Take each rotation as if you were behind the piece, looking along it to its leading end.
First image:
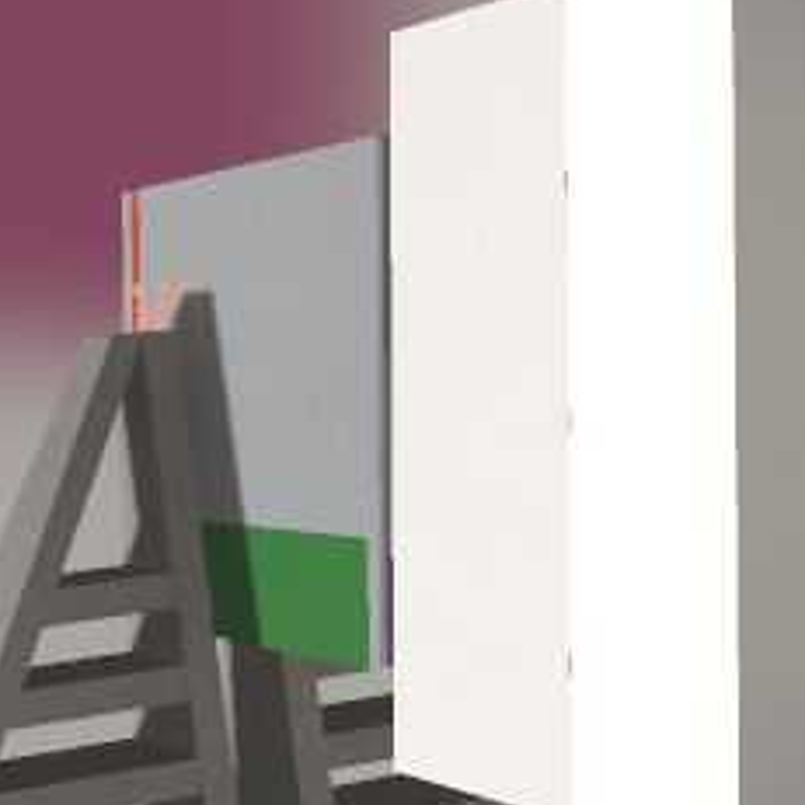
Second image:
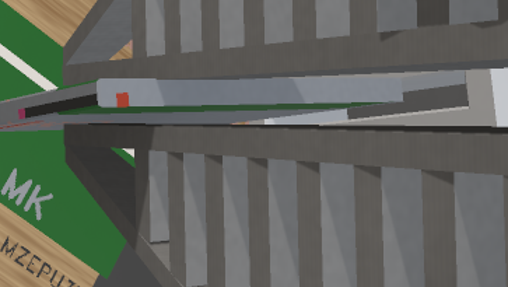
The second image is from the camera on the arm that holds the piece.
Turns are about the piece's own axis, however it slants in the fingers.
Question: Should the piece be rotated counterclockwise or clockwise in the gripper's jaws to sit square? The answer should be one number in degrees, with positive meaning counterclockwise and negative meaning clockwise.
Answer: -5
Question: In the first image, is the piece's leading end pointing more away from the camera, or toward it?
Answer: toward
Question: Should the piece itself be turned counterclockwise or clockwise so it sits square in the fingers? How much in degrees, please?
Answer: clockwise, 5 degrees
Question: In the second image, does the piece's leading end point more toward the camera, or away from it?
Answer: away
